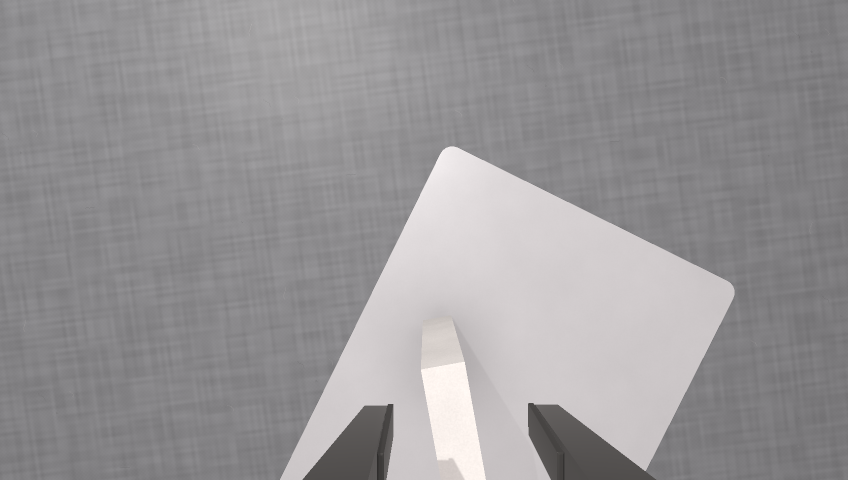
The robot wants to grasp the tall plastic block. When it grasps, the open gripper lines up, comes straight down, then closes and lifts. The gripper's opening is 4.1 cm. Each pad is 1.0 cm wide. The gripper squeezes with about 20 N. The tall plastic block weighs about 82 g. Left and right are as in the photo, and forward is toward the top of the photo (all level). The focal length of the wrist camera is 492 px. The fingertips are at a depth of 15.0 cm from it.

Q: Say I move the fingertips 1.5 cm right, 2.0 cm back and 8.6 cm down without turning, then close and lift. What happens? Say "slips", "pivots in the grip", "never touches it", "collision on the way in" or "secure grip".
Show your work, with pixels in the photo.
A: Open fingertips: [436, 392] and [521, 392]
Their height above the table: 6.7 cm
Way in: a finger hits the tall plastic block at [435, 437].
Answer: collision on the way in

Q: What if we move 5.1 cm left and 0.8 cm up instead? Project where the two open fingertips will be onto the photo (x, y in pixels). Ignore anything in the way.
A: [214, 429] and [355, 428]

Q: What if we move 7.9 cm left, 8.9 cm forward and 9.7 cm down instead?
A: [249, 167] and [331, 167]

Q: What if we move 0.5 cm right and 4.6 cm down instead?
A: [413, 375] and [516, 374]

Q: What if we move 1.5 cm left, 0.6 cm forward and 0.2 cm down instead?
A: [346, 398] and [479, 397]
